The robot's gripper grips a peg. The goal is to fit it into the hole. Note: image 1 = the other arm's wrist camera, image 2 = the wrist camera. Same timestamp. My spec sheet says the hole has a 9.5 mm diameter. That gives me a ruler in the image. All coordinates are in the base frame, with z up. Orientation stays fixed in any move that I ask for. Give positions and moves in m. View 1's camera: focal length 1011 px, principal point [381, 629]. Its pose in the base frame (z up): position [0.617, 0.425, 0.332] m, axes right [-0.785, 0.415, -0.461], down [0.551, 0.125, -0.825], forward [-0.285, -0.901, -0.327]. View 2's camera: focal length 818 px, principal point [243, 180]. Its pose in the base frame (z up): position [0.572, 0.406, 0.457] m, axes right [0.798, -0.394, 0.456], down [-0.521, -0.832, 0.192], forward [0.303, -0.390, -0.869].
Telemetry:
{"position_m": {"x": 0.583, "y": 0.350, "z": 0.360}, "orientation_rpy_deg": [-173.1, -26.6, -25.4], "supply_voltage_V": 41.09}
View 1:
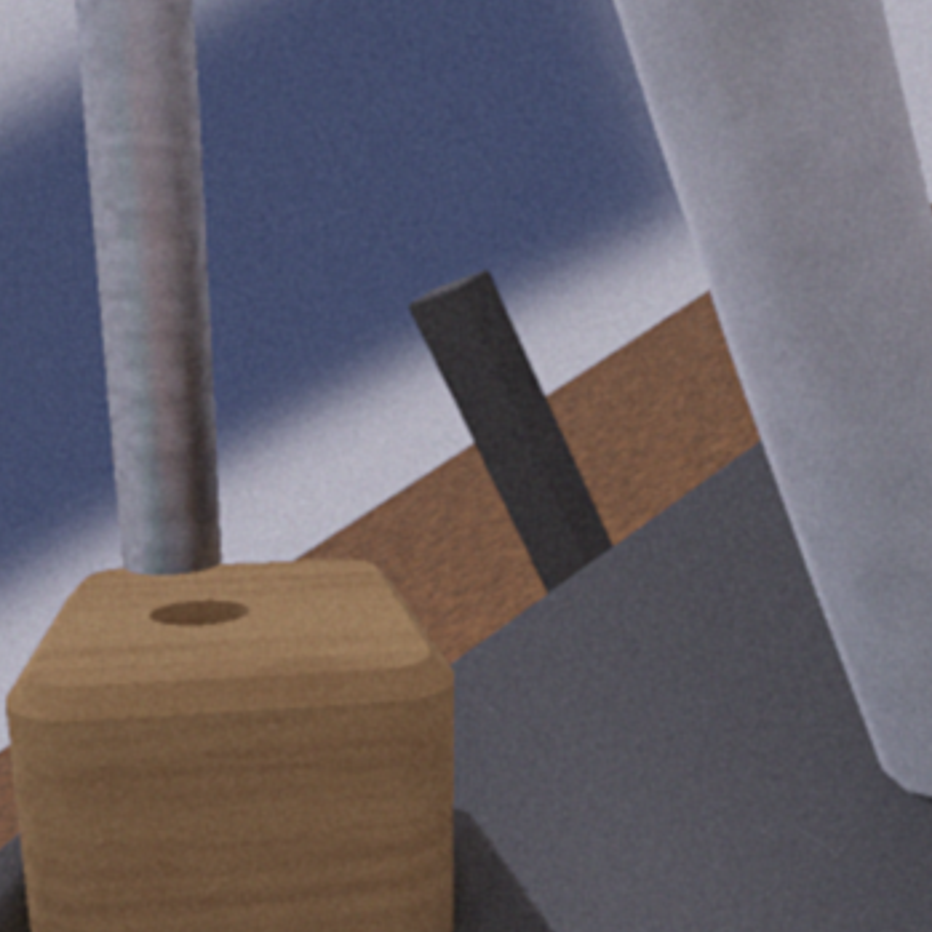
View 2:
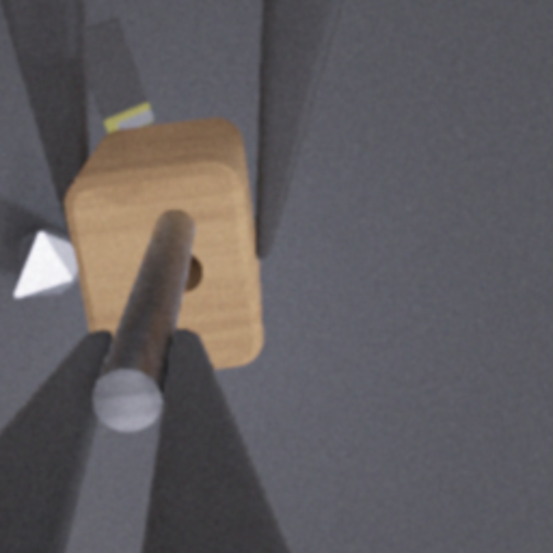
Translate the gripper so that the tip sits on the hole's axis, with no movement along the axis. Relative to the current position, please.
{"x": -0.005, "y": -0.011, "z": -0.001}
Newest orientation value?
[-173.1, -26.6, -25.4]
